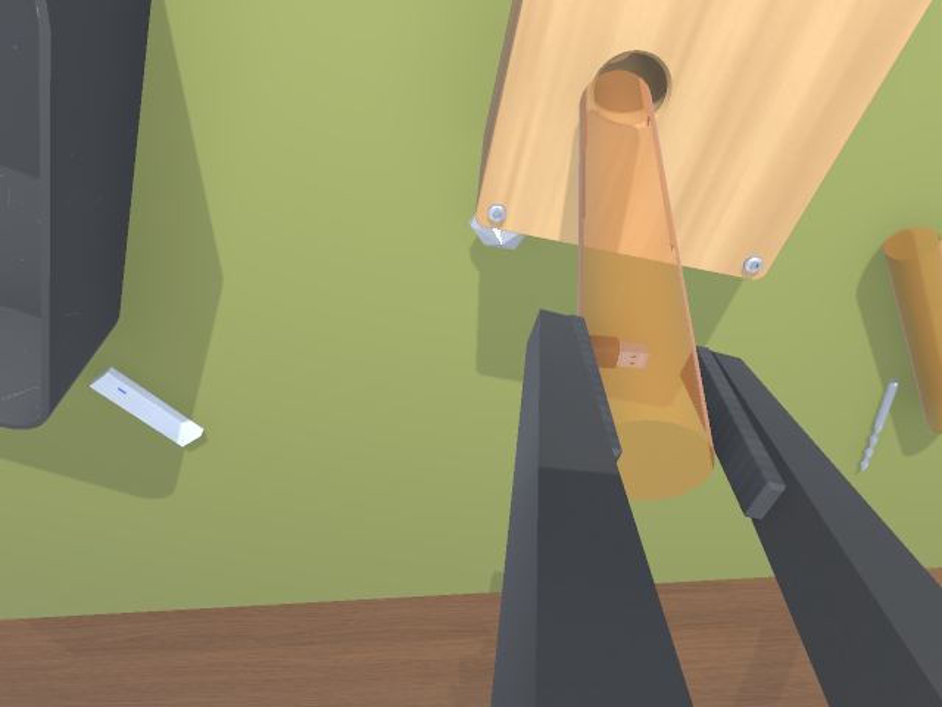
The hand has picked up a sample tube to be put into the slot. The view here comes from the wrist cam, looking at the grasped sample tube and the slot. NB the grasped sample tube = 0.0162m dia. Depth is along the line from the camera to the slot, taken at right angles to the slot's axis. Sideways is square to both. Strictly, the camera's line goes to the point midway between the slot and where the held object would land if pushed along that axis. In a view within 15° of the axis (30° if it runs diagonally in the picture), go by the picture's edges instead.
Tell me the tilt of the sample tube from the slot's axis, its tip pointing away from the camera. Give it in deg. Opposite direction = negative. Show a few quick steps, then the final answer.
If it were straight, the sample tube would be seen about 23° from end-on
It's seen about 24° from end-on
Its tail end leans 24 - 23 = 1° farther from the camera, so its tip points closer to the camera
Answer: -1
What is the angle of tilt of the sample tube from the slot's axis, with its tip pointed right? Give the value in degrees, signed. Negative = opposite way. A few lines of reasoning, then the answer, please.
Tip at (614, 104)
50 mm back along its center line: (625, 227)
If it were straight, that would be at (644, 216)
The difference has a component of 22.1 px left
At about 5.99 px/mm, that's 22.1 / 5.99 = 3.7 mm
Its tail end leans asin(3.7 / 50) = 4° that way, so its tip points right
Answer: 4
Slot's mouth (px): (630, 92)
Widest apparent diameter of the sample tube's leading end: 67 px
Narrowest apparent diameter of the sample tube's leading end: 60 px
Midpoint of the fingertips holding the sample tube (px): (632, 345)
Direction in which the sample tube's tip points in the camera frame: [0.12, -0.70, 0.70]
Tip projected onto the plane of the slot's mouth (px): (613, 97)
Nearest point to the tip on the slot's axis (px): (632, 99)
